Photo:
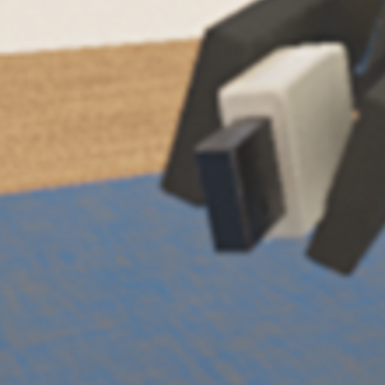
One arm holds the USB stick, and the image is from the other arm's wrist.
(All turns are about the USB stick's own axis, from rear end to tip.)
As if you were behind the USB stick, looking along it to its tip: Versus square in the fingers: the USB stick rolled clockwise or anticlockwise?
clockwise

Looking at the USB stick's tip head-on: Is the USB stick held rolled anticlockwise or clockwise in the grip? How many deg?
anticlockwise, 28°

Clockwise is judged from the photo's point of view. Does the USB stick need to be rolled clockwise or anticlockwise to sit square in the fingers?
clockwise

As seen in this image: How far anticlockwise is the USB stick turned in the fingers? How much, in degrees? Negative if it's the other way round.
28
